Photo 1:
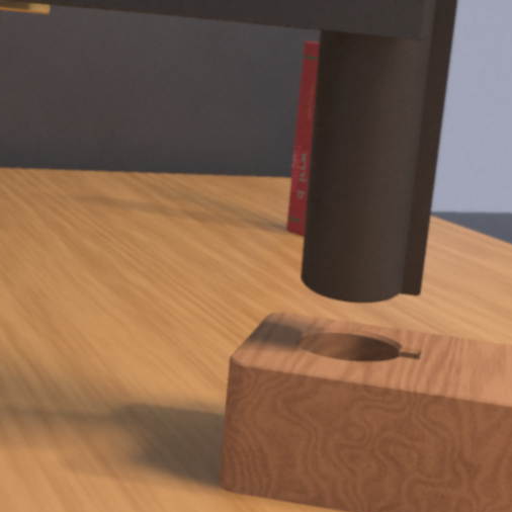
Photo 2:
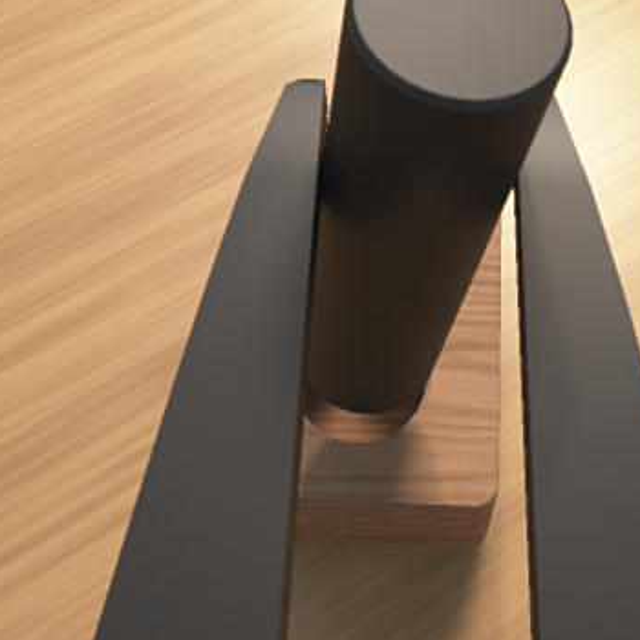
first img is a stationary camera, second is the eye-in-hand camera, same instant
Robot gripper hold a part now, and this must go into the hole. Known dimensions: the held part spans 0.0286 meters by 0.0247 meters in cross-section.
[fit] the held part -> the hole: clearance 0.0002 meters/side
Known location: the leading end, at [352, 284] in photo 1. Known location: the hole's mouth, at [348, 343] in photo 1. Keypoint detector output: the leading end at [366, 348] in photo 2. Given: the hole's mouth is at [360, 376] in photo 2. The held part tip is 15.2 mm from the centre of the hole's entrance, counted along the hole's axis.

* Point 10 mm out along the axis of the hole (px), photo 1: [353, 304]
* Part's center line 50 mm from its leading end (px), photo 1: [373, 72]
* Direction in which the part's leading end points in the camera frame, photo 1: [-0.09, 0.93, 0.37]
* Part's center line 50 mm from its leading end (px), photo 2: [405, 210]
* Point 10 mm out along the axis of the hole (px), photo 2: [358, 355]
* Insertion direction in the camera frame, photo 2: [-0.04, 0.55, 0.83]
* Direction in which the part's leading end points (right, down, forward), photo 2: [-0.18, 0.54, 0.82]
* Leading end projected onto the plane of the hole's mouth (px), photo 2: [369, 379]
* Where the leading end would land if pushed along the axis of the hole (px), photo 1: [345, 345]
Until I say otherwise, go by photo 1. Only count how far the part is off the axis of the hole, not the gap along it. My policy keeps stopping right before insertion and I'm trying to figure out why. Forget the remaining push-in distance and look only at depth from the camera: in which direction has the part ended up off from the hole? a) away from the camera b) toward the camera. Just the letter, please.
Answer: b
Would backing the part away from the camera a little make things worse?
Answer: No
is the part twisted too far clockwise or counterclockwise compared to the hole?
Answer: counterclockwise
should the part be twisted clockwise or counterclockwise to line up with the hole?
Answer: clockwise
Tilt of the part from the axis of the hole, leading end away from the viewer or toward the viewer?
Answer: Away
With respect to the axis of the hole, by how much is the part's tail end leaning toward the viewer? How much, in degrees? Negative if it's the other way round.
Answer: +8.0
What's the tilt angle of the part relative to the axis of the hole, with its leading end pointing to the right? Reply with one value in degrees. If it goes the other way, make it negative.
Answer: +0.7
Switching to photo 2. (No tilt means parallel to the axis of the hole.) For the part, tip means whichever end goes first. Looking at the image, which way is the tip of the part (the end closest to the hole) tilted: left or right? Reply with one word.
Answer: left
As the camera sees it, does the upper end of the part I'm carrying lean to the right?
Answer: Yes
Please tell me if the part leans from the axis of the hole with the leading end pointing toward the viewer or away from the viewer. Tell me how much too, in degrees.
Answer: Away, 1.2°
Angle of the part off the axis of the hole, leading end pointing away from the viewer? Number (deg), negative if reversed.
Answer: +1.2
